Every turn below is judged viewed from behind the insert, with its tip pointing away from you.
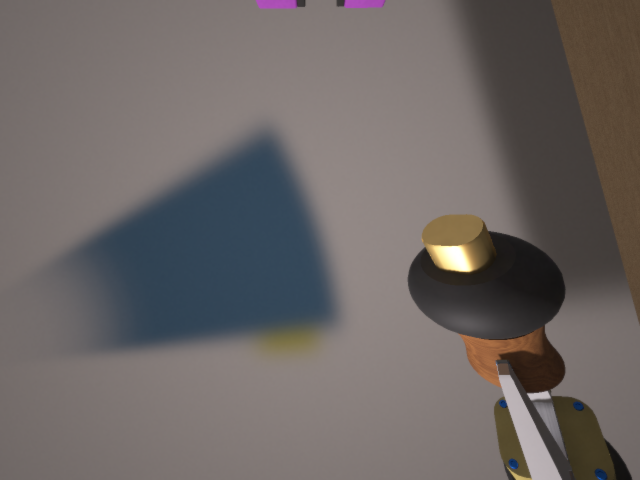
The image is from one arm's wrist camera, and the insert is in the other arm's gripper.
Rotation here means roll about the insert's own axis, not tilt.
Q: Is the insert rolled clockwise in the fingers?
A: no

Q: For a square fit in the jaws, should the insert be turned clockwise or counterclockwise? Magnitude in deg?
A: clockwise, 25 degrees
